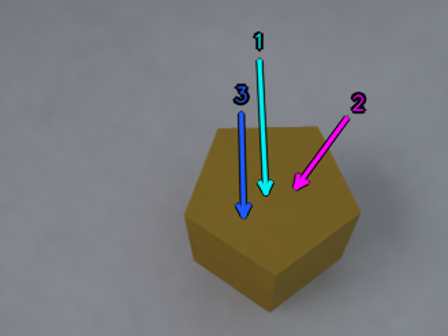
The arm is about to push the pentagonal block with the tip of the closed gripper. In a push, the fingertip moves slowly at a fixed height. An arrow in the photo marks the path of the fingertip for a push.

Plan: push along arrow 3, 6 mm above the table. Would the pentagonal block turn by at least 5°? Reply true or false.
true
